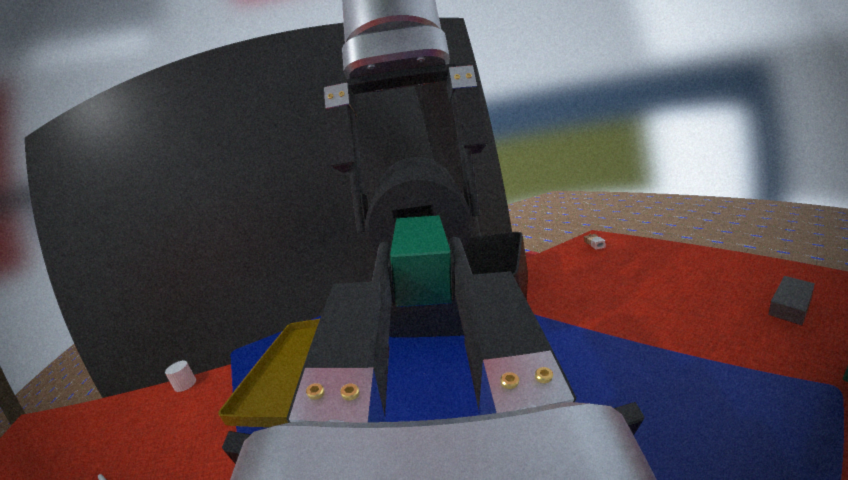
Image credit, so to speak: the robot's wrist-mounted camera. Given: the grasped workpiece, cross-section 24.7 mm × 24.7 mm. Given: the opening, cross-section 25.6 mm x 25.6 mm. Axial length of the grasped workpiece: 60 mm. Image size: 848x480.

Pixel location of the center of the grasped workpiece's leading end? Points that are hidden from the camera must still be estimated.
(419, 236)

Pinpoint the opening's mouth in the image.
(414, 226)

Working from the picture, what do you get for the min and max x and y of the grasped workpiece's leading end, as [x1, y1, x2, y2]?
[397, 216, 439, 256]

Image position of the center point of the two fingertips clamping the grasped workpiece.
(420, 256)

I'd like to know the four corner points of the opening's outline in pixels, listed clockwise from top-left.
(391, 210), (432, 204), (437, 241), (398, 247)

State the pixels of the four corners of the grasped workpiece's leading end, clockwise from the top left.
(397, 219), (437, 216), (439, 253), (401, 256)

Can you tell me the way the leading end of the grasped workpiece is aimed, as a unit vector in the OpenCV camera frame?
[-0.03, -0.32, 0.95]

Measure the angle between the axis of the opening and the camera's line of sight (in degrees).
20

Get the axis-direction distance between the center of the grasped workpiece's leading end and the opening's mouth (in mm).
18.7

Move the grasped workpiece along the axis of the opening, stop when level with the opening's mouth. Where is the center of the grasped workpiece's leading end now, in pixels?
(418, 225)

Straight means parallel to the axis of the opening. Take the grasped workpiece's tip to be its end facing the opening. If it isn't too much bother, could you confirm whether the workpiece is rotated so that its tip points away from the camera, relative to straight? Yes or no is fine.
Yes

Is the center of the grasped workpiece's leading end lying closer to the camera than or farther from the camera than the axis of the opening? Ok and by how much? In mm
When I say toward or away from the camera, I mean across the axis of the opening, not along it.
0.1 mm closer

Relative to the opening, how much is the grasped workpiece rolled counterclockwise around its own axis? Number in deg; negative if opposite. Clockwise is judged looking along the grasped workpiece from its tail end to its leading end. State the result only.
-4

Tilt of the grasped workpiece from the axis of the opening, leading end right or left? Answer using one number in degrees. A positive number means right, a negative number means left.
0
